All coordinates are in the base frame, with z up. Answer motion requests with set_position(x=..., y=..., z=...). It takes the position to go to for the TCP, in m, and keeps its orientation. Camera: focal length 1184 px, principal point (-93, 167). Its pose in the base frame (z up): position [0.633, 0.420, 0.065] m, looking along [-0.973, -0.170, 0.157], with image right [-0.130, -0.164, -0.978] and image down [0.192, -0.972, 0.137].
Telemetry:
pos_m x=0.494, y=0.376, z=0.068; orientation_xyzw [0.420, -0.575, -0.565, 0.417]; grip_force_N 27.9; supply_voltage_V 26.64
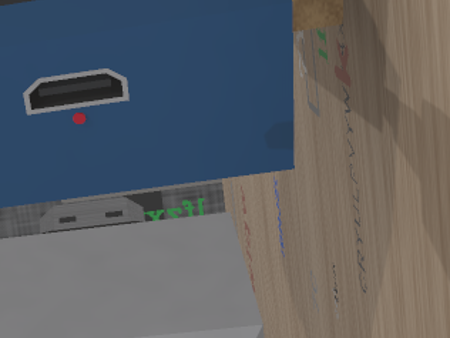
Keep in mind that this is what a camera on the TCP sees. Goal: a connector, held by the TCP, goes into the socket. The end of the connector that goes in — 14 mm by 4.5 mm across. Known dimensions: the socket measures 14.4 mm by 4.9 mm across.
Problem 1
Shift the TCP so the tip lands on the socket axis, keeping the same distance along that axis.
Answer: set_position(x=0.494, y=0.377, z=0.068)
